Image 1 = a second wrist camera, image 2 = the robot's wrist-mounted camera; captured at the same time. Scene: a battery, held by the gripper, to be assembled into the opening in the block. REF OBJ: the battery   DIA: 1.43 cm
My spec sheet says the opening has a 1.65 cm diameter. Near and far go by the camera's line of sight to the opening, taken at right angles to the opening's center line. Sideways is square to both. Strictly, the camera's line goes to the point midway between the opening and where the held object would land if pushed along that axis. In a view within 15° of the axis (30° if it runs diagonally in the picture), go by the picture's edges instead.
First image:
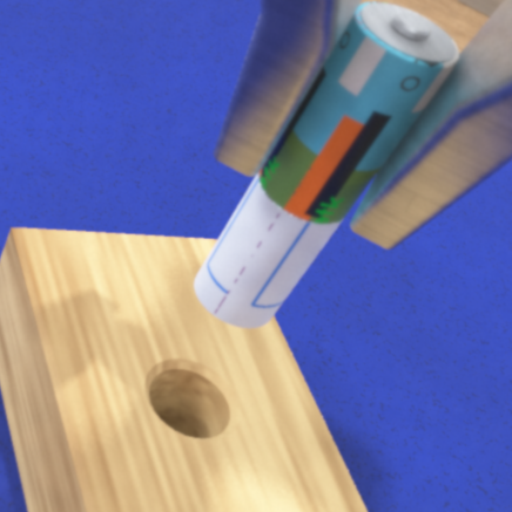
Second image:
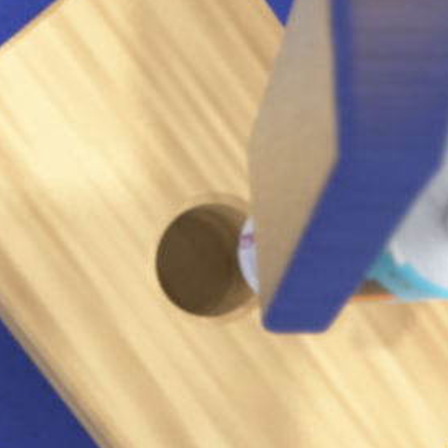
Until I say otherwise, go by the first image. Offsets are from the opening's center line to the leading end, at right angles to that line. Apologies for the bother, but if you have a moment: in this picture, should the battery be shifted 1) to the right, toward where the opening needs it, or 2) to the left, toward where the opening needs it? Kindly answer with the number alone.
1
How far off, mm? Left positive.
4.0 mm
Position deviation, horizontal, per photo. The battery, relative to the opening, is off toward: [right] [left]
Left
